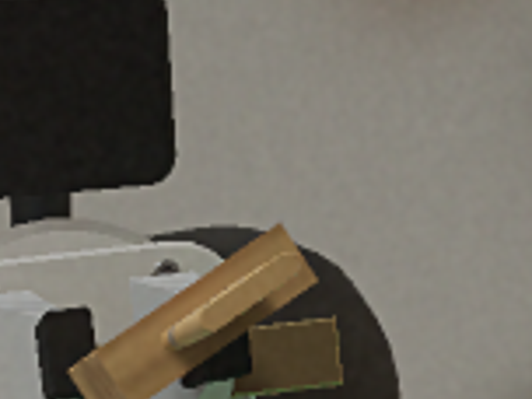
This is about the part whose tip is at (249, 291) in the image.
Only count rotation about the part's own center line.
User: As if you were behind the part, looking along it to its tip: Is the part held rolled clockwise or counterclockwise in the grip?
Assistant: Clockwise
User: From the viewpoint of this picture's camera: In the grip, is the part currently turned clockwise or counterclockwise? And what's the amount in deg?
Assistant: 27° counterclockwise
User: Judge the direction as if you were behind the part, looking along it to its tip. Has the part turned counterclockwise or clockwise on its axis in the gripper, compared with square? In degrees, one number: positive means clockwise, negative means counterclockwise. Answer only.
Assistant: +27
